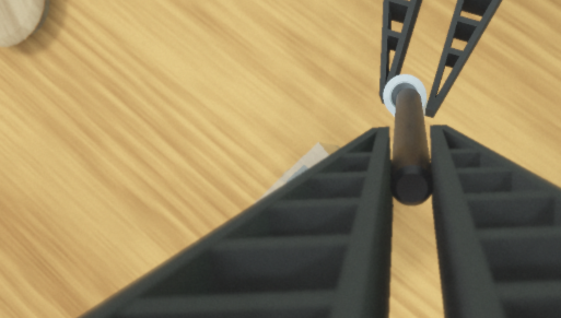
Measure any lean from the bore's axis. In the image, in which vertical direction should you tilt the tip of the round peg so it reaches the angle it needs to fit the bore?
Down
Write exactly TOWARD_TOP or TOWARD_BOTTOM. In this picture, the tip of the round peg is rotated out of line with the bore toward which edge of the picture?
TOWARD_TOP
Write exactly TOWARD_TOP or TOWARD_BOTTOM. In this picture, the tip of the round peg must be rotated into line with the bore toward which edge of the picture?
TOWARD_BOTTOM
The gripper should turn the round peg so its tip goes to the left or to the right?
So the tip goes to the right.
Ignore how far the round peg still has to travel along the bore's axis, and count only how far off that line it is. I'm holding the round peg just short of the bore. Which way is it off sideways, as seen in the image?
Right.
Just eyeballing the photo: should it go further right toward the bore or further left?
It should go further left.
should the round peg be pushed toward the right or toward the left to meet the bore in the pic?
toward the left
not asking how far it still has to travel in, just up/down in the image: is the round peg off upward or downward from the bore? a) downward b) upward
a
